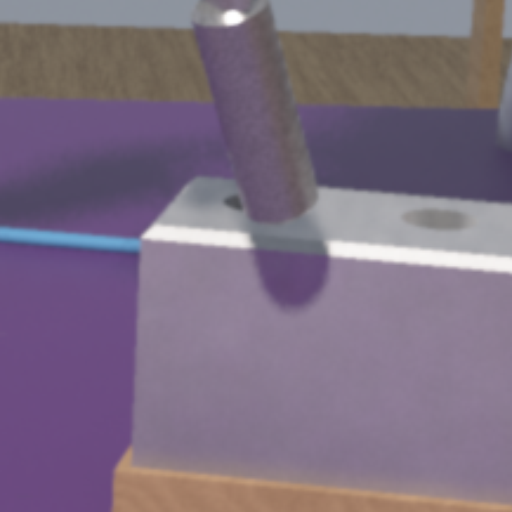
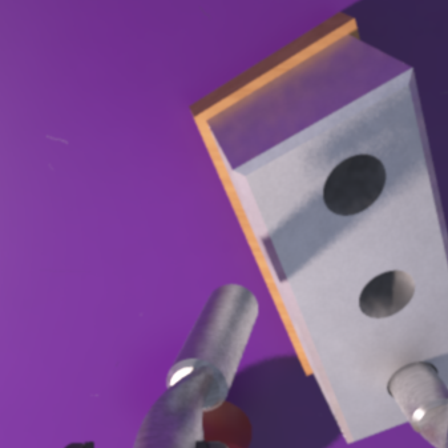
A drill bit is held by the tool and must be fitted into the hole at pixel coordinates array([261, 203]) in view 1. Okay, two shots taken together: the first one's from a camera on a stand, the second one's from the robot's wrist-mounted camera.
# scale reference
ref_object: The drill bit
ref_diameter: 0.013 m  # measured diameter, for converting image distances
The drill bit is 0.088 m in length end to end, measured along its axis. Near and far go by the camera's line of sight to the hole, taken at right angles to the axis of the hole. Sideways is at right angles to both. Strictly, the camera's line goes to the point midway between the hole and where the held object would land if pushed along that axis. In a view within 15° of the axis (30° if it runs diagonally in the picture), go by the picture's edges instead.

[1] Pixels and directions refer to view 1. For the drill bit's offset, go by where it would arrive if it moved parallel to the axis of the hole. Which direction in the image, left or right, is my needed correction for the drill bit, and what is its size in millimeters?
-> Left, 4 mm
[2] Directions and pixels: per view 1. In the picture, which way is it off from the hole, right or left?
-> right
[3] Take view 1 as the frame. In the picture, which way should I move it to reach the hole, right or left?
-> left
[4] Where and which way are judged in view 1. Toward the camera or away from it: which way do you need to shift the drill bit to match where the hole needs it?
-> Away
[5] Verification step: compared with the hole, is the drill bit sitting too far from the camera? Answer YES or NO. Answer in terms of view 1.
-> NO
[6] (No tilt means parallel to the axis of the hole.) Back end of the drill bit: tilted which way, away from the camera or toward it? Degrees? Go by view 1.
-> Toward the camera, 16°
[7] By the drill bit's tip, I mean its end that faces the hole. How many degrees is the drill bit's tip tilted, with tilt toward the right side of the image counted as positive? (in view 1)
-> 16°
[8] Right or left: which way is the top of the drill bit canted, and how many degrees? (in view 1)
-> Left, 16 degrees
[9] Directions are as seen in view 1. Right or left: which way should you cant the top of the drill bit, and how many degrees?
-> Right, 16 degrees
